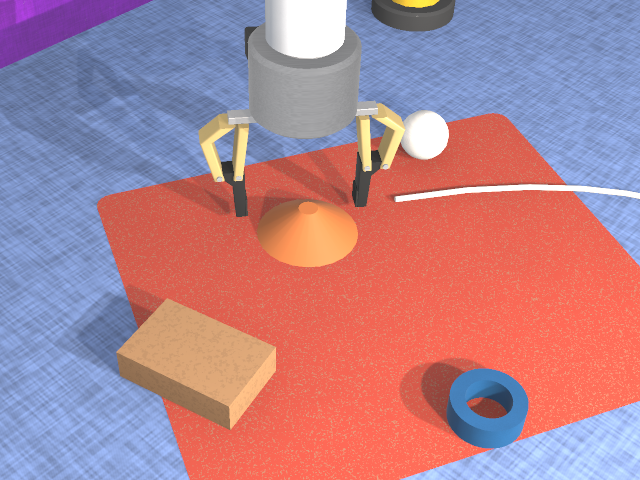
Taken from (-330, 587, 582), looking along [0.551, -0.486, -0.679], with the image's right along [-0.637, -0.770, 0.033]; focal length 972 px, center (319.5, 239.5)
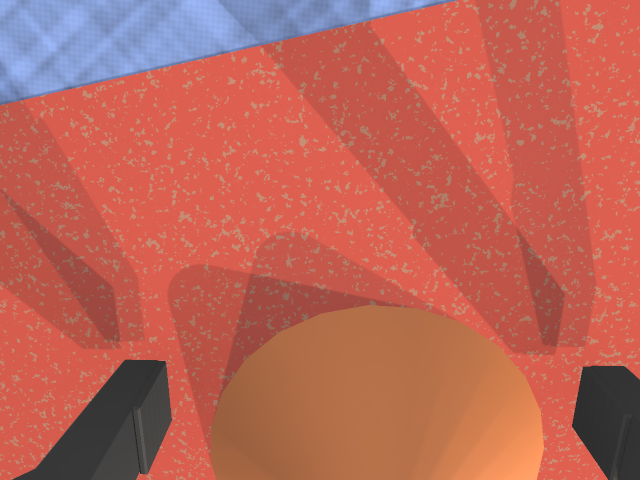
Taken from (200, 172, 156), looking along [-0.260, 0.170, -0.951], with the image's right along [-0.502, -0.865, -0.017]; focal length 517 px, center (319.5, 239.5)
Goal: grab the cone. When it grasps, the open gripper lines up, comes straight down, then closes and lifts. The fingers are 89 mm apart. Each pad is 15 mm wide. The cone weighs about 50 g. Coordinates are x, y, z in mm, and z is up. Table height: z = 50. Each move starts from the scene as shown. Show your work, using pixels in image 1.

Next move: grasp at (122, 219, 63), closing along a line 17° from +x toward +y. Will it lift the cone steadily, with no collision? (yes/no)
Open fingertips: (247, 200) and (338, 243)
Their height above the table: 13 mm
Way in: clear.
The fingers overlap it by 12 mm from their tips.
They meet a corner or a slope.
That's too steep for friction to hold.
Answer: no

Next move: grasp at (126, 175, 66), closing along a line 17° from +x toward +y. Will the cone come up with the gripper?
Open fingertips: (286, 174) and (376, 215)
Their height above the table: 16 mm
Way in: clear.
Between the pads: nothing. They close 5 mm short of it.
Answer: No.
